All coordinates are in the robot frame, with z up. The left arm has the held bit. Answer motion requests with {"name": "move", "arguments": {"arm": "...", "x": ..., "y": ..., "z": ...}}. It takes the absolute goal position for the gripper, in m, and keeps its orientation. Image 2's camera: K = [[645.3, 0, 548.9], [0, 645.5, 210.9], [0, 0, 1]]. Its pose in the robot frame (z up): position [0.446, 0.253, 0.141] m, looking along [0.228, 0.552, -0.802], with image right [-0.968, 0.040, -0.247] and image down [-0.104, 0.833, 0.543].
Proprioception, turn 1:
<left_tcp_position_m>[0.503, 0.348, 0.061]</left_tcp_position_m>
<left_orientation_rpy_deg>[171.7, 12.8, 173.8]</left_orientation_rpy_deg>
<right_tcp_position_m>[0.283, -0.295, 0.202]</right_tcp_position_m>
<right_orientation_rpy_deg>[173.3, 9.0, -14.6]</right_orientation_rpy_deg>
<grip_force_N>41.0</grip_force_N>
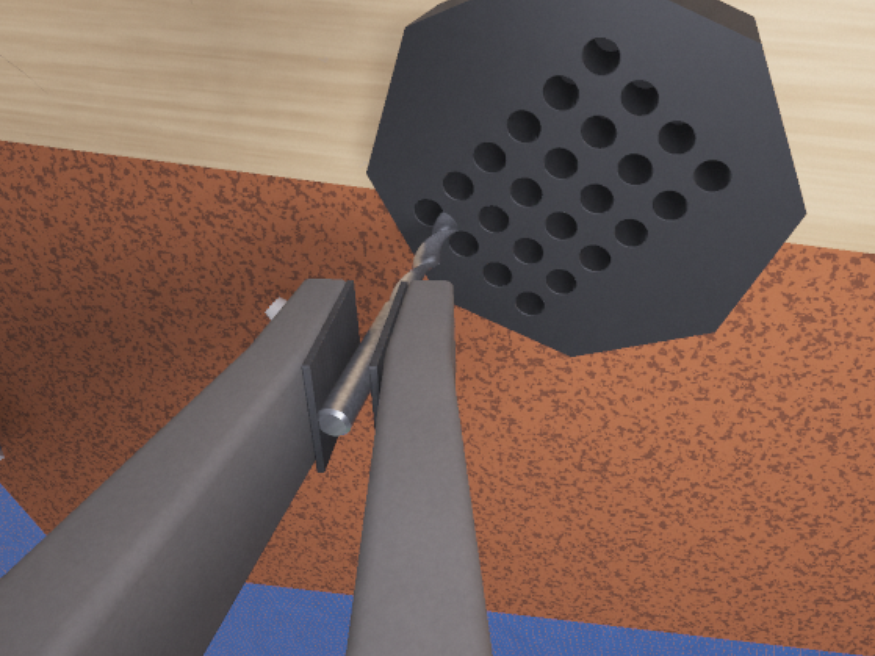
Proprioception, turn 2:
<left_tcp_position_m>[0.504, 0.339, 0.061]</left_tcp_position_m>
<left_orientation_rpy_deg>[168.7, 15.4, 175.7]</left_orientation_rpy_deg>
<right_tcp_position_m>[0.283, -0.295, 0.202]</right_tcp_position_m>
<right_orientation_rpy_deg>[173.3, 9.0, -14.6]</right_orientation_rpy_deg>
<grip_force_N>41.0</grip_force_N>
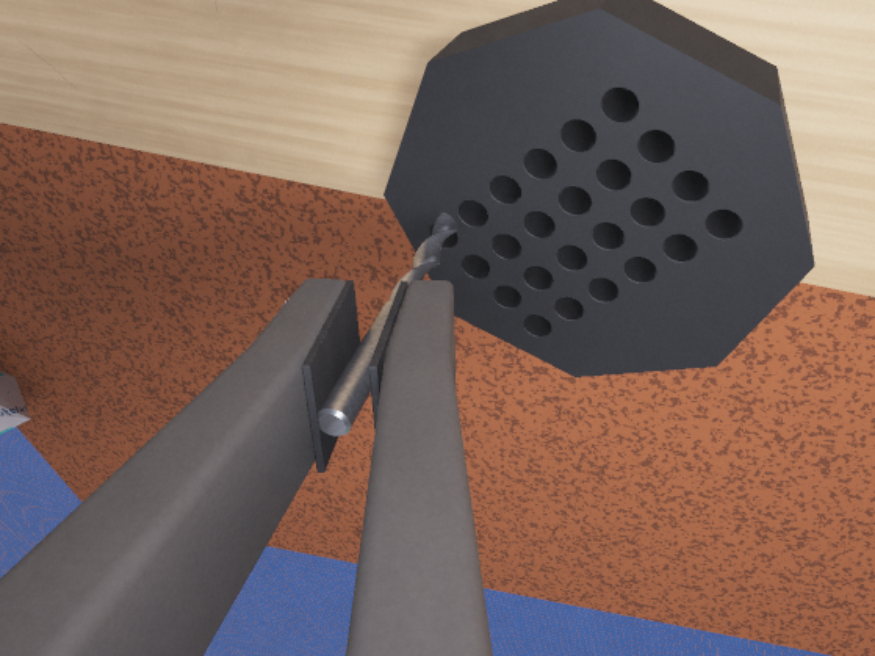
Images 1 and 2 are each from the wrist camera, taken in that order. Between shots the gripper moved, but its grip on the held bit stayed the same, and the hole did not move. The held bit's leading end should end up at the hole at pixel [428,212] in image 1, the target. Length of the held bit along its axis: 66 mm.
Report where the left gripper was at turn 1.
[0.503, 0.348, 0.061]

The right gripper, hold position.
{"name": "move", "arguments": {"arm": "right", "x": 0.283, "y": -0.295, "z": 0.202}}
